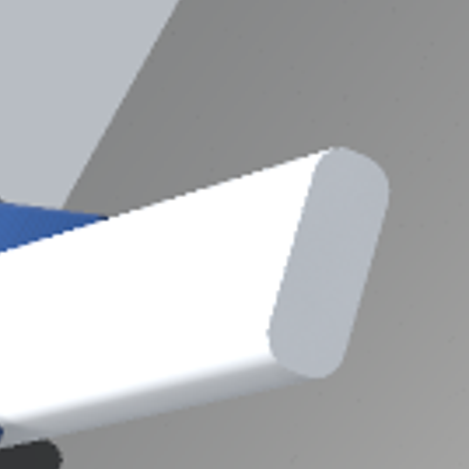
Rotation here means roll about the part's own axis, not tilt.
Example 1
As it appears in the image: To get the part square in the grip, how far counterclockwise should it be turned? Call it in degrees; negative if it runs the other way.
-15

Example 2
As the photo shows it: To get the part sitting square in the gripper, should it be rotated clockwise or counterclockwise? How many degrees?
Clockwise, 15°

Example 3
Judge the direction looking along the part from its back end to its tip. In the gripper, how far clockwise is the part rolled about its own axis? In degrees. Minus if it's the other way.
15

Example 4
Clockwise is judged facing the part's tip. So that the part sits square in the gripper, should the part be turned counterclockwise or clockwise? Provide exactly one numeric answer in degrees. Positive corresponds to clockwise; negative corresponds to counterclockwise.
15
